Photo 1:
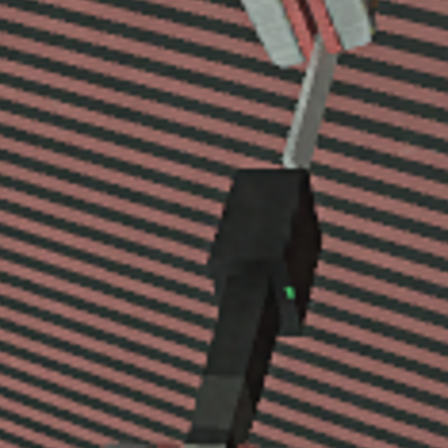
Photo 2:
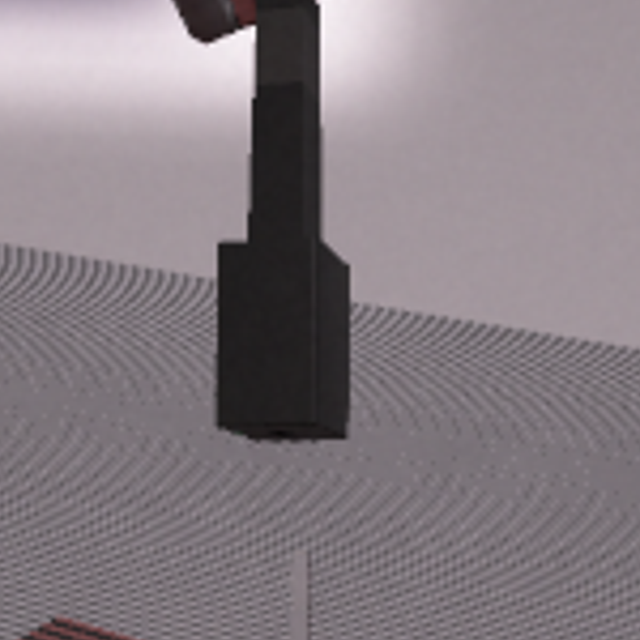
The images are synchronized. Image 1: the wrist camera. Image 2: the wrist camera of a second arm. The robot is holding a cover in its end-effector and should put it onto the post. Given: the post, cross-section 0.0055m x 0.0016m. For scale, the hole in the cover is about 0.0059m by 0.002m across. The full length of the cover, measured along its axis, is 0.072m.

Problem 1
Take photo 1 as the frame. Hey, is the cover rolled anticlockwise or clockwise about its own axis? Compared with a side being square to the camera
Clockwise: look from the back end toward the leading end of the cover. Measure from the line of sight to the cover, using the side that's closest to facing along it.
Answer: Anticlockwise
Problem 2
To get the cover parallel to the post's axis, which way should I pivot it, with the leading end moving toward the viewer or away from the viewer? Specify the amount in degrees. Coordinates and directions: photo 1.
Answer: 0°
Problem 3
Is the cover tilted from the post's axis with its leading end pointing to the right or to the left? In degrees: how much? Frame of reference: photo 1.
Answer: 0°
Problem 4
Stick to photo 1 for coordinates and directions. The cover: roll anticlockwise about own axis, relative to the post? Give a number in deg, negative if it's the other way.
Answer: -13
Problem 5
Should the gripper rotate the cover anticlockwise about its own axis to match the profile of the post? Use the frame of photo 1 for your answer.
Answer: Yes
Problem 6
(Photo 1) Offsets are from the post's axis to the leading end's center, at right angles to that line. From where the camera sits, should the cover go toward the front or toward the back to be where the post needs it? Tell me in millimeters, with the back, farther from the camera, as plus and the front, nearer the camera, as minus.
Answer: +4.0 mm
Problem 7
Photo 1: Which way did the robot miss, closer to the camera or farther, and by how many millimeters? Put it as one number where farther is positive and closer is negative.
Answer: -4.0 mm
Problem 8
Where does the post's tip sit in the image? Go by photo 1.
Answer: [293, 174]
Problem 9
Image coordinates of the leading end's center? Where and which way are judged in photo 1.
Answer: [279, 206]
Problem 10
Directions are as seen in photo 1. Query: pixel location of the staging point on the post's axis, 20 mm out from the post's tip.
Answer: [268, 266]
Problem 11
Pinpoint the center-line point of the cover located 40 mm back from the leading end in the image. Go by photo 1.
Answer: [220, 429]
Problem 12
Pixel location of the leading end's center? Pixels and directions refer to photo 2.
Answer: [284, 434]
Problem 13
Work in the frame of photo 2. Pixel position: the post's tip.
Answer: [301, 551]
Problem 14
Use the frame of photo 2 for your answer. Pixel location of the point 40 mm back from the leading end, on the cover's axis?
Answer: [288, 45]
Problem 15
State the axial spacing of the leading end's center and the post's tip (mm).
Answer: 11.9 mm
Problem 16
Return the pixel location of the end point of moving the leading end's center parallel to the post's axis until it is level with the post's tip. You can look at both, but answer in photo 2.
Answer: [283, 550]
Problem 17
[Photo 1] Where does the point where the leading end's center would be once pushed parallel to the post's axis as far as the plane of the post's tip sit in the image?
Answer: [294, 153]
